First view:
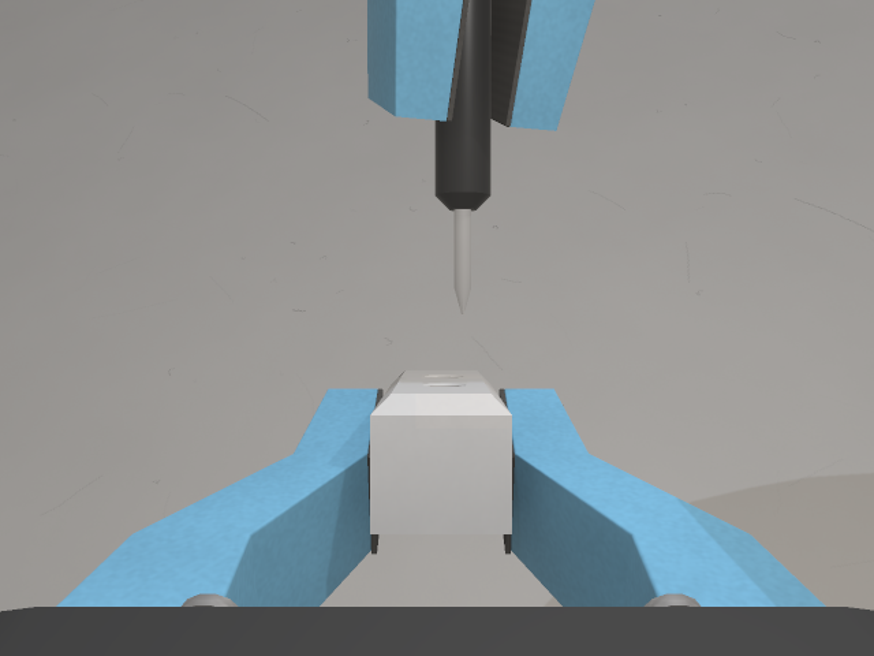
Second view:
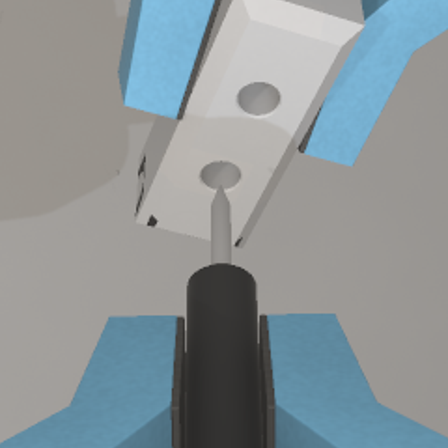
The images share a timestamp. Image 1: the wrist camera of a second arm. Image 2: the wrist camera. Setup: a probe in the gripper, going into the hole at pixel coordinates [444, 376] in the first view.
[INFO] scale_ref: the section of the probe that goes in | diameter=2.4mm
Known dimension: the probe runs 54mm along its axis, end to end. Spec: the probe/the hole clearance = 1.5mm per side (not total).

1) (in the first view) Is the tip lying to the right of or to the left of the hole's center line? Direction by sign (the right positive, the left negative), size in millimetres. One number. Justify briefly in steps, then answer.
Tip at x=462, y=314, hole at x=444, y=376
Gap along the axis ≈ 9.3 mm
Pushed straight in, it lands at x=462, y=380
Its miss has a component of 18.5 px to the right
Scale that way ≈ 6.89 px/mm
Offset = 18.5 / 6.89 = 2.7 mm
Final answer: 2.7
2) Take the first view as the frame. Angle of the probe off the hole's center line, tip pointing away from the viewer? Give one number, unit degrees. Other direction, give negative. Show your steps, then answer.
If it were straight, the probe would be seen about 90° from end-on
It's seen about 90° from end-on
Its tail end leans 90 - 90 = 0°
Final answer: 0
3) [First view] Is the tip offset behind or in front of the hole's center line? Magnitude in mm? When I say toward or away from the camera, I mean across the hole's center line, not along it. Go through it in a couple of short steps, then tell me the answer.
The first view: tip at x=462, y=314, hole at x=444, y=376
The second view: tip at x=220, y=186, hole at x=220, y=177
Let g be the gap along the axis, d the offset away from the first view's camera, and s the offset to the right in the first view
s ≈ 2.7 mm
In the first view it looks 8.7 mm out along the axis: 1.0 g + 0.08 d = 8.7
In the second view it looks 1.1 mm out along the axis: 0.68 g + 0.68 d - 0.27 s = 1.1
Solving: g = 9.2 mm, d = -6.5 mm
Final answer: 6.5 mm in front
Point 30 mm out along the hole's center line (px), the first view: x=444, y=174
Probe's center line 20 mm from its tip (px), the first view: x=462, y=171
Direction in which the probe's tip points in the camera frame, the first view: [0.00, 1.00, 0.02]
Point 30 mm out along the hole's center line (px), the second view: x=223, y=356
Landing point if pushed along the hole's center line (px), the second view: x=219, y=136
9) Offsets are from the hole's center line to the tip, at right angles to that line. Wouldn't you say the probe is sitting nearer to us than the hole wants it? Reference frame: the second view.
Yes
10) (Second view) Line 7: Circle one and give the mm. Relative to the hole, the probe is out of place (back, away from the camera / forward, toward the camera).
Forward, toward the camera, 7.2 mm
